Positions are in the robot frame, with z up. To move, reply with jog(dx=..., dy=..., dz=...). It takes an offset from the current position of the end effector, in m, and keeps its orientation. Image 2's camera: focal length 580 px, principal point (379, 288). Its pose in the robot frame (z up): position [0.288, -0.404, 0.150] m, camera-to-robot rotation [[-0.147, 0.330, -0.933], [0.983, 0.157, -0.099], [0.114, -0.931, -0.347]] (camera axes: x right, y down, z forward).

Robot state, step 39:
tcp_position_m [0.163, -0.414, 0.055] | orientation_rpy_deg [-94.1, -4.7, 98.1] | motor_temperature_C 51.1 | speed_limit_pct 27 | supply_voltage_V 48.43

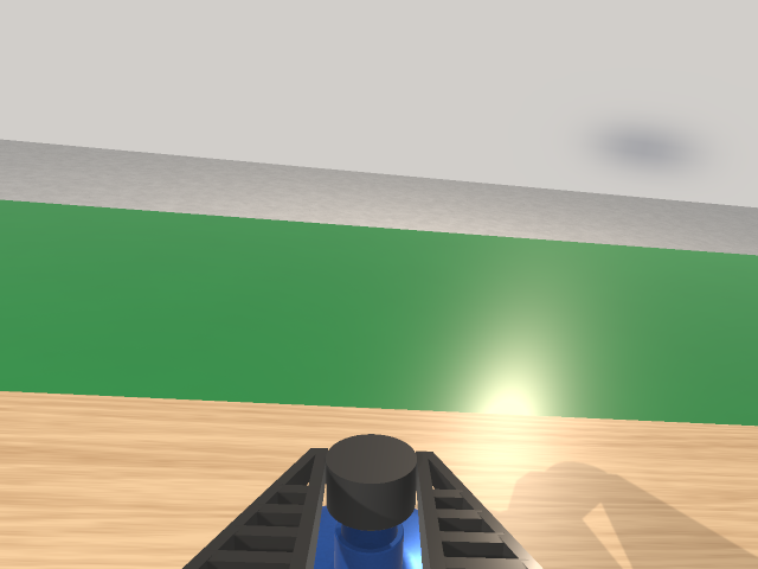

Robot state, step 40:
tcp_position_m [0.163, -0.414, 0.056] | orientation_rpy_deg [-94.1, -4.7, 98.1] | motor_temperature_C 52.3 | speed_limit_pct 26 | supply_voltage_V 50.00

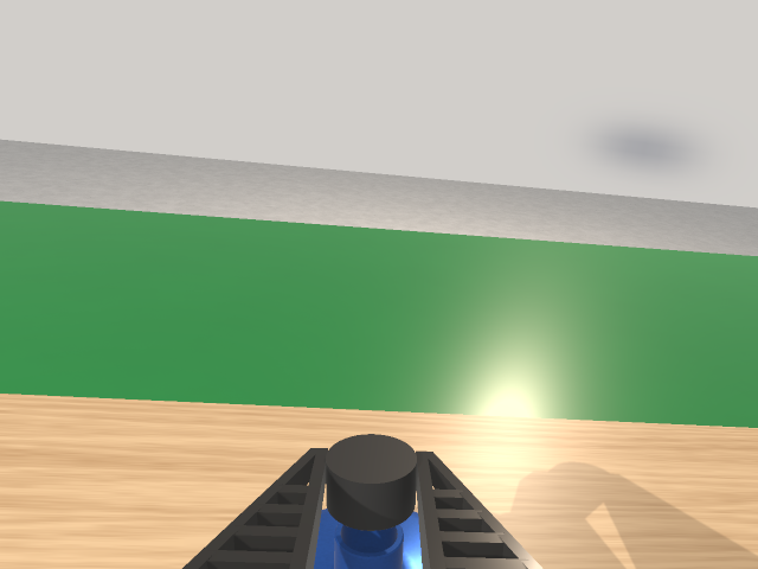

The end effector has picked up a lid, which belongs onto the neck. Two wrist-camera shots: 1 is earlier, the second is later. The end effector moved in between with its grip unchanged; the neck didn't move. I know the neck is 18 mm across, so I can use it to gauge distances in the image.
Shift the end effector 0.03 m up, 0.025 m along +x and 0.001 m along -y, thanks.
jog(dx=0.025, dy=-0.001, dz=0.030)
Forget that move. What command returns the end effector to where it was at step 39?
jog(dx=0.000, dy=0.000, dz=-0.001)
